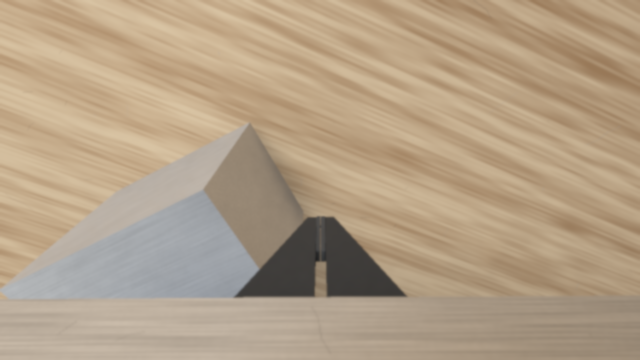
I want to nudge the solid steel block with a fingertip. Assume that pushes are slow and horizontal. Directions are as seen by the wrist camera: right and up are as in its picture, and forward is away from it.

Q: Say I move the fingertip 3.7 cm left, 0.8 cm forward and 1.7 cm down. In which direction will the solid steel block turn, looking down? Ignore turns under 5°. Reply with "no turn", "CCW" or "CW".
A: no turn
